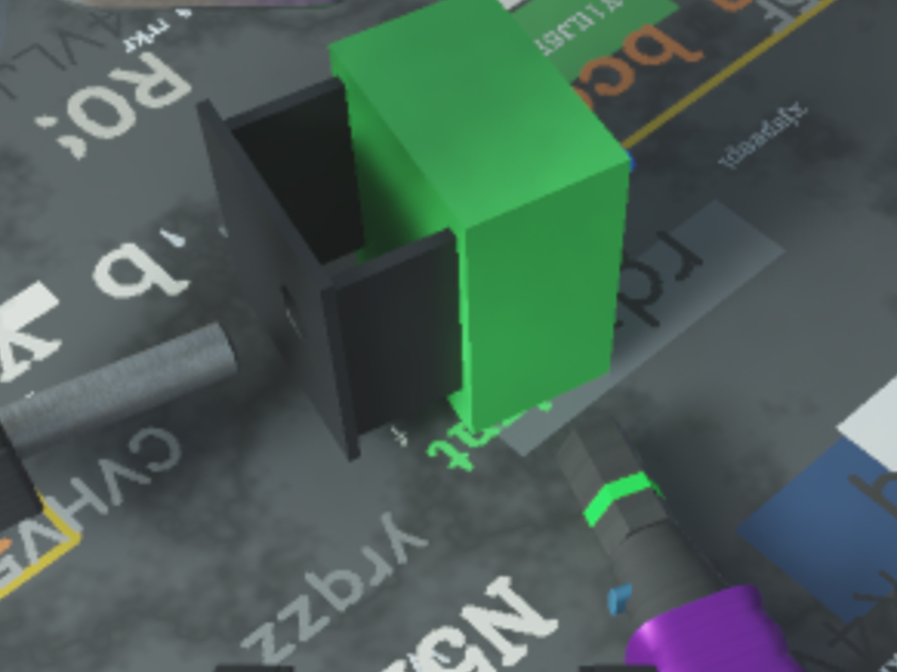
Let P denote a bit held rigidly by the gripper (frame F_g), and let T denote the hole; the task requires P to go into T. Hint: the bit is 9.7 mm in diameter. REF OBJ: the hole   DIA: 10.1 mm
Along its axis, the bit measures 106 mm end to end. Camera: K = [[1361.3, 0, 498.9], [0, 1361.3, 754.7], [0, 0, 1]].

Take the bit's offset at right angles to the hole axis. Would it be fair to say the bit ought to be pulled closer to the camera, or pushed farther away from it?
pulled
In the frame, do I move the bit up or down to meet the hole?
up
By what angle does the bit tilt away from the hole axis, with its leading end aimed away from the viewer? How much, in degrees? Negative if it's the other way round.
-1
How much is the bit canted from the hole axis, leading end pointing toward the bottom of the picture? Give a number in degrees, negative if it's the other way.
1
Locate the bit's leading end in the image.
(231, 346)
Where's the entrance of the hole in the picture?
(293, 313)
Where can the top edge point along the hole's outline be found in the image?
(281, 285)
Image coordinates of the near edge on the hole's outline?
(298, 310)
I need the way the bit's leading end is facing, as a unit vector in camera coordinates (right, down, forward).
[0.89, -0.42, 0.19]
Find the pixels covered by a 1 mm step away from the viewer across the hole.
1.1
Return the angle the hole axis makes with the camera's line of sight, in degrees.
78°
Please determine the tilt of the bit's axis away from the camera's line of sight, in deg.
82°
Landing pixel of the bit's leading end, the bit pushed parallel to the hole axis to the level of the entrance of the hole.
(287, 322)
